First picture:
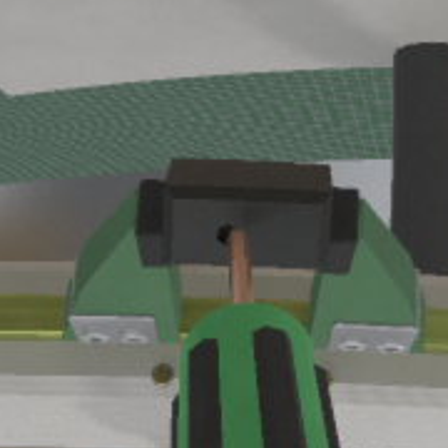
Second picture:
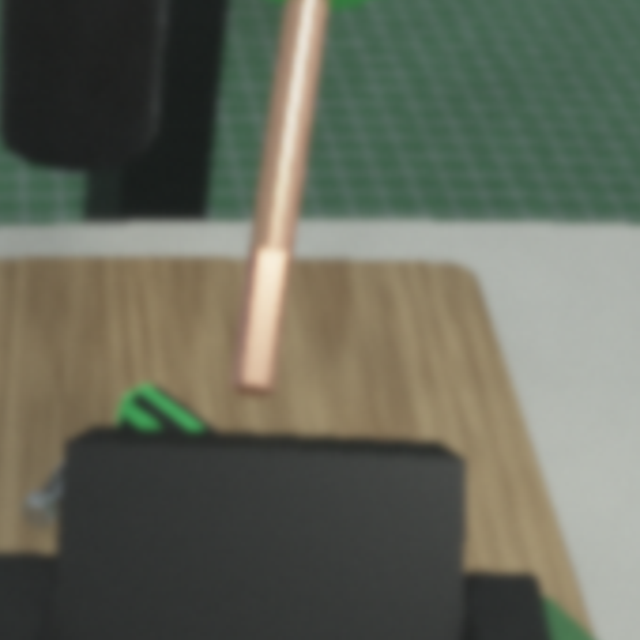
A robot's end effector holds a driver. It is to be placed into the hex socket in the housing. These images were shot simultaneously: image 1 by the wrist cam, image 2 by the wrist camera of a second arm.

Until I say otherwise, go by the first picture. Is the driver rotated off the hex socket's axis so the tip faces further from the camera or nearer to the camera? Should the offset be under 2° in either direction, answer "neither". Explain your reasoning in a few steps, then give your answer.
Tip at (237, 238)
50 mm back along its center line: (252, 427)
If it were straight, that would be at (222, 403)
The difference has a component of 22.1 px further from the camera
At about 7.91 px/mm, that's 22.1 / 7.91 = 2.8 mm
Its rear end leans asin(2.8 / 50) = 3° that way, so its tip points nearer to the camera
=> nearer
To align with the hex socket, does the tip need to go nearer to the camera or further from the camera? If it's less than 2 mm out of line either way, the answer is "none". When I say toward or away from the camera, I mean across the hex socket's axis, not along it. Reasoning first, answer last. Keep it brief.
The first picture: tip at (237, 238), hex socket at (227, 235)
The second picture: tip at (252, 392), hex socket at (224, 449)
Let g be the gap along the axis, d the offset away from the first picture's camera, and s the offset to the right in the first picture
s ≈ 1.6 mm
In the first picture it looks 0.3 mm out along the axis: 0.36 g + 0.93 d - 0.01 s = 0.3
In the second picture it looks 4.0 mm out along the axis: 0.96 g + 0.29 d + 0.03 s = 4.0
Solving: g = 4.5 mm, d = -1.4 mm
=> none
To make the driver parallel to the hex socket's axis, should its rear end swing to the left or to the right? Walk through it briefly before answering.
Tip at (237, 238)
50 mm back along its center line: (252, 427)
If it were straight, that would be at (222, 403)
The difference has a component of 33.0 px to the right
At about 9.13 px/mm, that's 33.0 / 9.13 = 3.6 mm
Its rear end leans asin(3.6 / 50) = 4° that way, so its tip points to the left
=> left
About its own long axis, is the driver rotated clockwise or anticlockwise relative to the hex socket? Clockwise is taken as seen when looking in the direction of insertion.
clockwise
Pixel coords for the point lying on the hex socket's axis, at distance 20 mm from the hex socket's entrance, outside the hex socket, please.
(221, 286)
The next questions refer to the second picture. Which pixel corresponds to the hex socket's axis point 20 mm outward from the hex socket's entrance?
(242, 182)
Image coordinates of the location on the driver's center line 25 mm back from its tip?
(297, 69)
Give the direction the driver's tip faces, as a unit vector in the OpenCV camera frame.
[-0.09, 0.99, -0.14]
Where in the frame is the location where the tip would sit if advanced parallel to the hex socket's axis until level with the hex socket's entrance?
(248, 456)
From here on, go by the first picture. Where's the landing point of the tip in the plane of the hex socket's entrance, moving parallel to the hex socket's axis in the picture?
(238, 227)
